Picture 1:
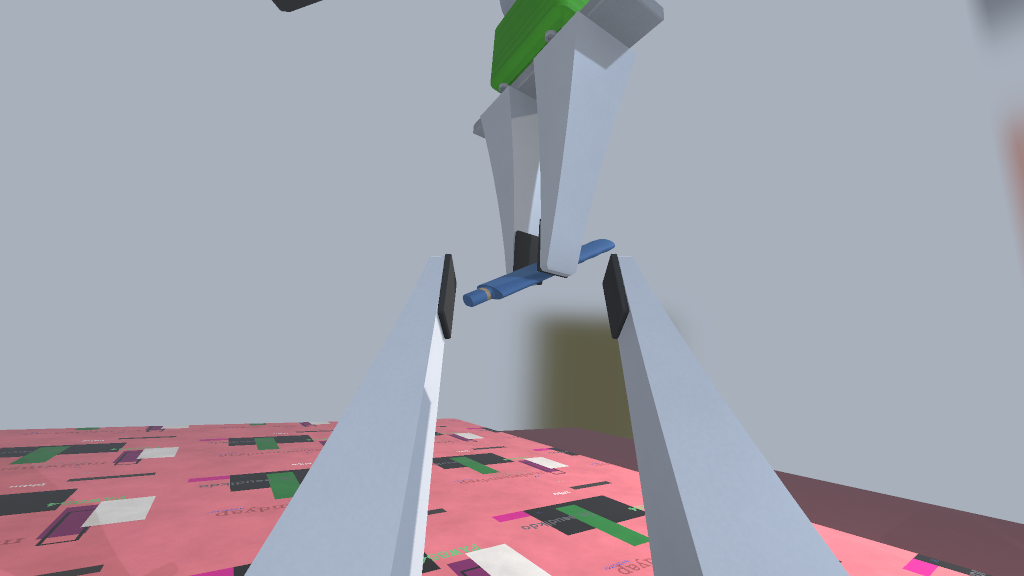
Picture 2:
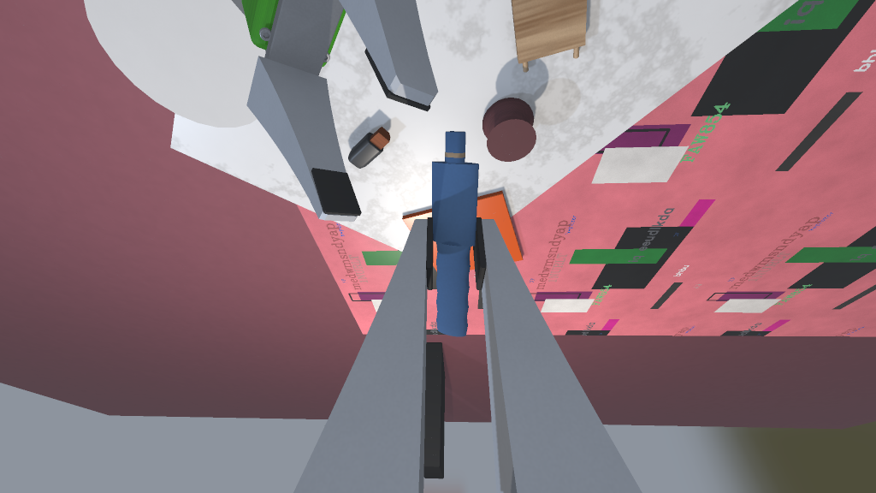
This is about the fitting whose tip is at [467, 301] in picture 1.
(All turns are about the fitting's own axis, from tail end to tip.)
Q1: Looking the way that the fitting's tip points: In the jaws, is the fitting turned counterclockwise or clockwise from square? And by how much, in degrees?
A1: counterclockwise, 20°
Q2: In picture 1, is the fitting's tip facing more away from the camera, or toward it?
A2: toward
